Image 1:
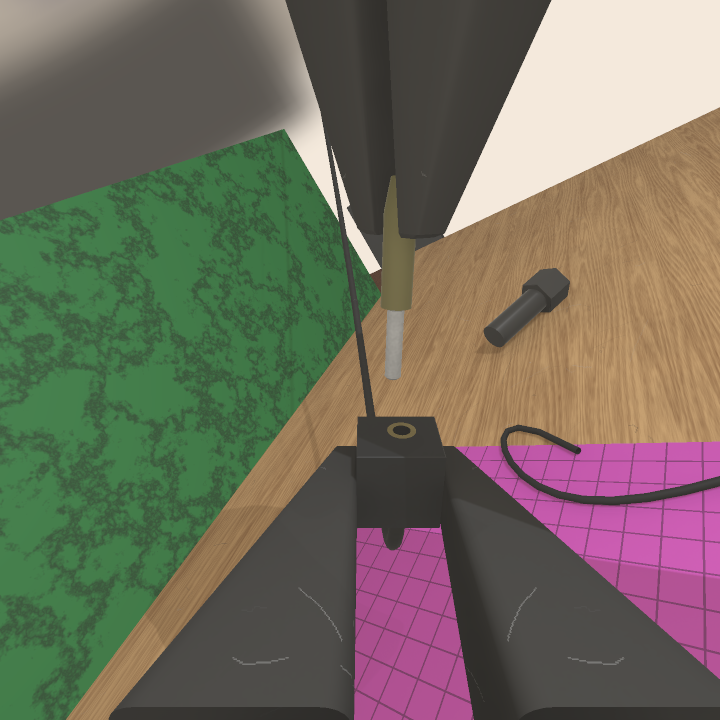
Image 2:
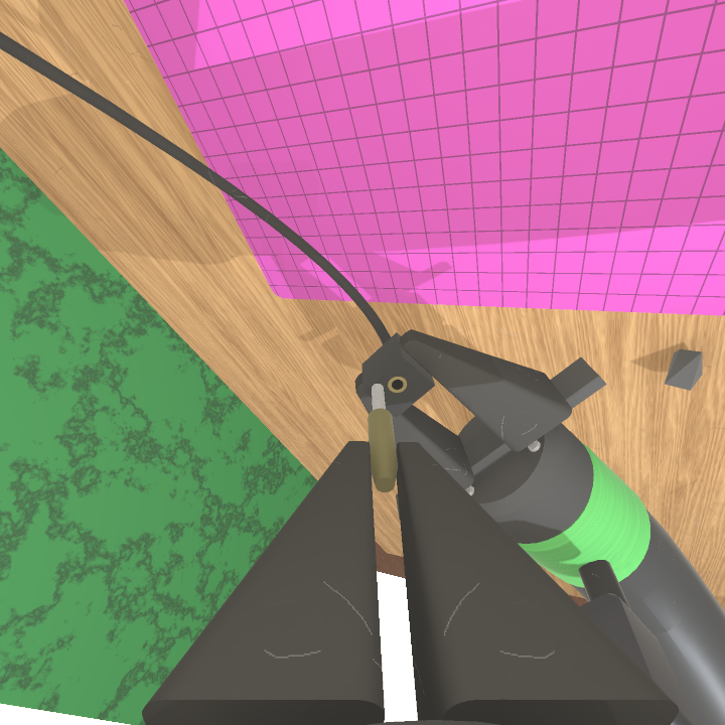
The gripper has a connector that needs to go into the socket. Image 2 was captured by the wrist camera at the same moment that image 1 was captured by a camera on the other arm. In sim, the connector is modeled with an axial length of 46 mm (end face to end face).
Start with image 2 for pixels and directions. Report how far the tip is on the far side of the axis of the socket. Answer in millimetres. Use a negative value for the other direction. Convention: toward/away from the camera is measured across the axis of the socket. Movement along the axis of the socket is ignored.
-6.1
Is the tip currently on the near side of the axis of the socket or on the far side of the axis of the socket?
near side
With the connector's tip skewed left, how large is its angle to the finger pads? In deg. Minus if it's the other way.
0.0
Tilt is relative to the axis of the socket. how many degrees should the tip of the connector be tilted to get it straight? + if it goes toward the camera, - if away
+2.8°
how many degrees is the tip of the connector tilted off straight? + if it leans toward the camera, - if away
-2.8°
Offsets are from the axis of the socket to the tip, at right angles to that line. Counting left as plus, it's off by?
7.0 mm
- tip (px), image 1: (392, 377)
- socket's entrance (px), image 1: (401, 430)
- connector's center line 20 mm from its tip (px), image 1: (396, 298)
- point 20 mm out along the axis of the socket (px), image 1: (405, 352)
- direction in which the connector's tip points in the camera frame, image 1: [-0.02, 0.93, 0.37]
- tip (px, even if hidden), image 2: (377, 387)
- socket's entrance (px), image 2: (397, 384)
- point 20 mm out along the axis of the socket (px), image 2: (403, 418)
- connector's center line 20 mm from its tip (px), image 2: (380, 422)
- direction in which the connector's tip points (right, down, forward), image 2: [-0.02, -0.46, 0.89]
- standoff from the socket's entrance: 9.5 mm
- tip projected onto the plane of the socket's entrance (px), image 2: (375, 373)
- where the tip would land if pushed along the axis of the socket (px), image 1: (391, 411)
